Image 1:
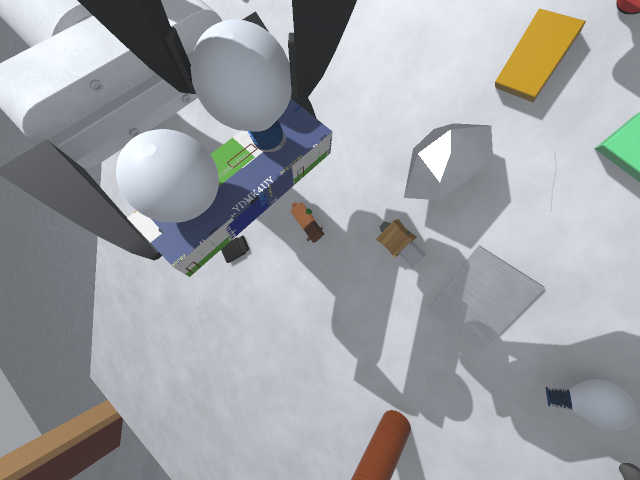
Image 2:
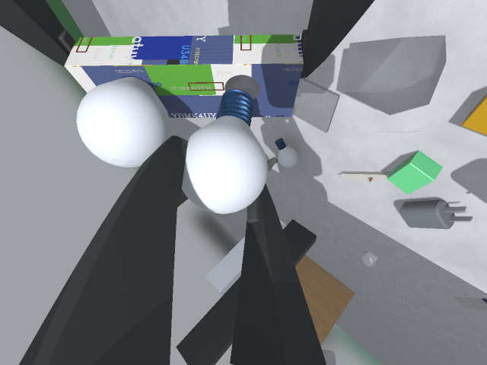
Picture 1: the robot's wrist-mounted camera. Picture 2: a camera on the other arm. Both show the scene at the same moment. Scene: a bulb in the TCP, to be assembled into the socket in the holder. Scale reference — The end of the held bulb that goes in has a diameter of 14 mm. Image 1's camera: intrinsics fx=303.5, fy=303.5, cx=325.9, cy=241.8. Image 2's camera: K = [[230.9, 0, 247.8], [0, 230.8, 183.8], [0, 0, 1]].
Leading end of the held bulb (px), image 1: (268, 136)
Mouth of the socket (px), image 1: (269, 138)
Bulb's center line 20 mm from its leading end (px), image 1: (254, 105)
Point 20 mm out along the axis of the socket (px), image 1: (262, 104)
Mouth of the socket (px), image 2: (242, 89)
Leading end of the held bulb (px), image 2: (237, 101)
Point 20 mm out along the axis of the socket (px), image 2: (241, 128)
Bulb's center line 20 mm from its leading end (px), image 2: (229, 140)
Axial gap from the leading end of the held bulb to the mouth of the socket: 4.6 mm
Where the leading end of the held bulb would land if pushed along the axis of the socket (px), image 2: (238, 92)
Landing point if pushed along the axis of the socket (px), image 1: (269, 143)

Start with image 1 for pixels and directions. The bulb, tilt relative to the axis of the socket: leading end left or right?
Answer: Right

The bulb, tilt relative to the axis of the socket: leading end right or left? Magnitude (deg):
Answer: 7° right

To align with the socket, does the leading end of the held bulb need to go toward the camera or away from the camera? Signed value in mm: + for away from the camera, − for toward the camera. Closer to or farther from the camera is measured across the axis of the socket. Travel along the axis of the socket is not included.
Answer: 2.5

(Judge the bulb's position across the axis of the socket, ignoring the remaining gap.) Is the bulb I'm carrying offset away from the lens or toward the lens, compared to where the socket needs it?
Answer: It's offset toward the lens.

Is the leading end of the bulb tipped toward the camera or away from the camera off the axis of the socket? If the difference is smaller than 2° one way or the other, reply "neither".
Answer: Away

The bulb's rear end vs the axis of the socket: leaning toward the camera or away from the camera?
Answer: Toward

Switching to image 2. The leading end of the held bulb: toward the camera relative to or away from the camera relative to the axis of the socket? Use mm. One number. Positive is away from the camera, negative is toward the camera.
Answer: 1.9

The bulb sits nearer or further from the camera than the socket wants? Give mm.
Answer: Further, 1.9 mm.
